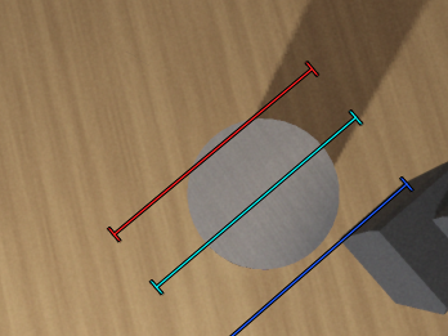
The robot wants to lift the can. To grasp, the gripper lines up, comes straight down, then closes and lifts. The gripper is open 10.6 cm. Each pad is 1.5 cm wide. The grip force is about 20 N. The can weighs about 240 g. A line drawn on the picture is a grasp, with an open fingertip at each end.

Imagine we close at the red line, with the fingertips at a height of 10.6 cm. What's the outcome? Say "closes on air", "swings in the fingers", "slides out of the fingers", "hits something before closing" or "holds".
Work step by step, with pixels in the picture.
Open fingertips: [114, 234] and [312, 68]
Way in: clear.
The fingers overlap it by 2.8 cm from their tips.
They meet a corner or a slope.
That's too steep for friction to hold.
Answer: slides out of the fingers
